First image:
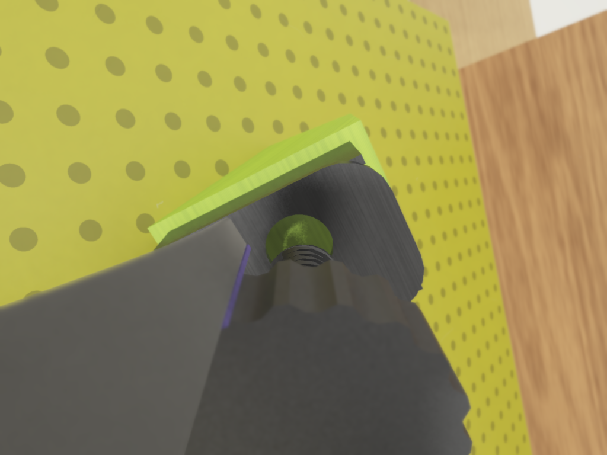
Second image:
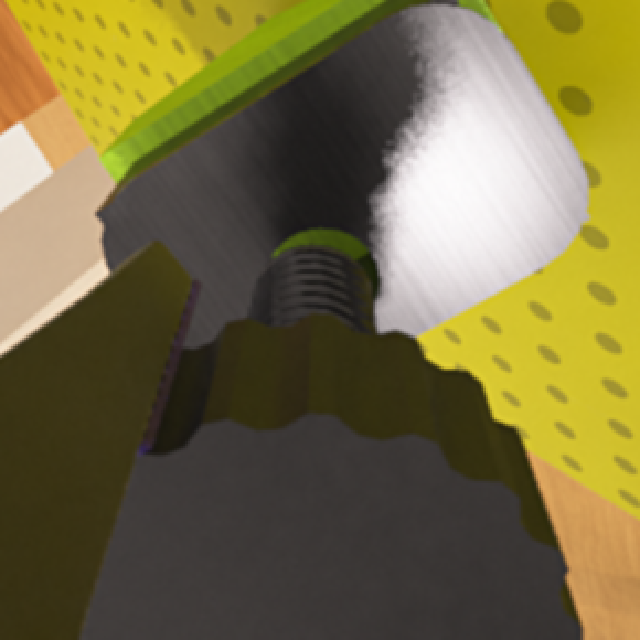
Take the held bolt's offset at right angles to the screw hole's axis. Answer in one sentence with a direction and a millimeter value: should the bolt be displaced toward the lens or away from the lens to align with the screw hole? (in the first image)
It should be displaced 3.9 mm toward the lens.
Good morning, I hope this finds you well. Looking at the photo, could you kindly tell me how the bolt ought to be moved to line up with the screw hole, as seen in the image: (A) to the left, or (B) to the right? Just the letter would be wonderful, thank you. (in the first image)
A
